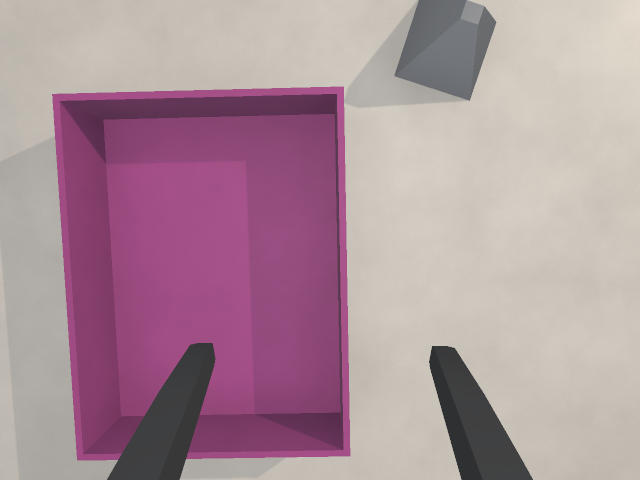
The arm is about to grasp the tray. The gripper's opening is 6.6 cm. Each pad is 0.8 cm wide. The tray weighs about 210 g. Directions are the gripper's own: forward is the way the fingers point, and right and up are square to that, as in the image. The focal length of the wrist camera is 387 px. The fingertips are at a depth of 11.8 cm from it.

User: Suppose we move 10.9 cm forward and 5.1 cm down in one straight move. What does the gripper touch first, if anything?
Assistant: Nothing
